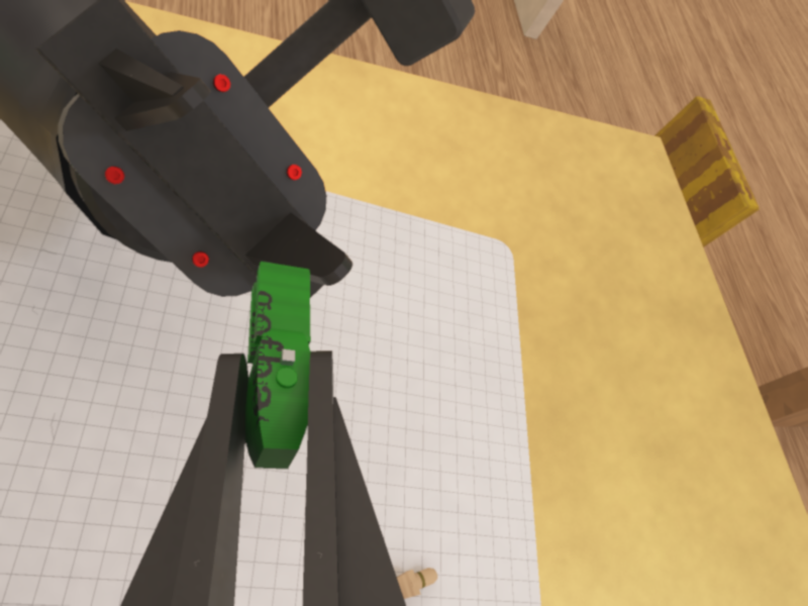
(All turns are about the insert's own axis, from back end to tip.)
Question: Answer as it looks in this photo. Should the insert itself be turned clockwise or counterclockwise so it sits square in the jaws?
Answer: counterclockwise
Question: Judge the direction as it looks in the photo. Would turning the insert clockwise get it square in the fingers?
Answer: no
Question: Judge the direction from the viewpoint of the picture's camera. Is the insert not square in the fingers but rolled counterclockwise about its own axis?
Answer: no
